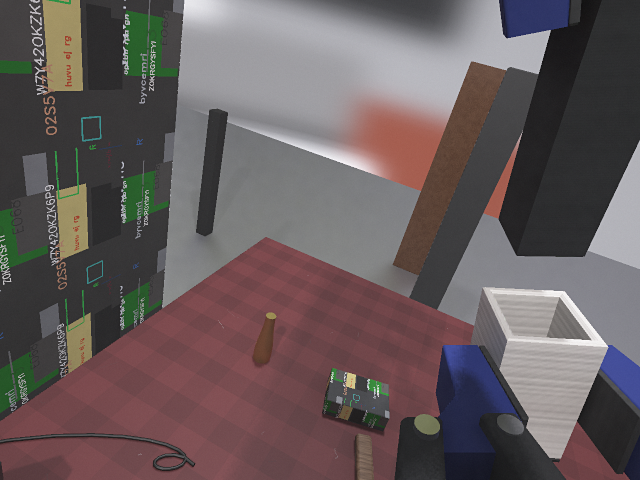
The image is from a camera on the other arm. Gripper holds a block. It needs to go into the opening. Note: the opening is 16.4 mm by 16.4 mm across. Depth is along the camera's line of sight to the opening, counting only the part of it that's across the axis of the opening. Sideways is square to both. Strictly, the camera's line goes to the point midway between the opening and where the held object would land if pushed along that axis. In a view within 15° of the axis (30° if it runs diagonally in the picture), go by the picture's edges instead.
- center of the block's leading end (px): x=537, y=239
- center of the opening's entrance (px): x=539, y=312
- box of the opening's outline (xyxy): [493, 291, 593, 338]
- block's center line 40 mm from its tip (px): x=600, y=67
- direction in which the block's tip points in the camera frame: [0.05, 0.79, 0.61]
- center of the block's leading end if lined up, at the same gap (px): x=554, y=262
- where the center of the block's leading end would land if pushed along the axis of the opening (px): x=524, y=286
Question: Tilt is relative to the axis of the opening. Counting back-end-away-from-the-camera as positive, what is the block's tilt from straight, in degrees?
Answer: -10 degrees
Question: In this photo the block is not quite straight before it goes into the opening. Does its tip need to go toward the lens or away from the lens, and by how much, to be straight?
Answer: Toward the lens, 10°
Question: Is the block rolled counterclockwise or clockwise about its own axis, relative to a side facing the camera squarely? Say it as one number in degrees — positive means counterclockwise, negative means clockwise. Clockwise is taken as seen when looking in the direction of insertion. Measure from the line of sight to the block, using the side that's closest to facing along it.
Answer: 29
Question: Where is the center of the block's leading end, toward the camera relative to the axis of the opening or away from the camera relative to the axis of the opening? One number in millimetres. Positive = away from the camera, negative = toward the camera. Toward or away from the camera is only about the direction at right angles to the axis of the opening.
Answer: 10.4
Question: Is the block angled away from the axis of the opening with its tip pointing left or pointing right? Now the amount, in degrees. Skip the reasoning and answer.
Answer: left, 4°
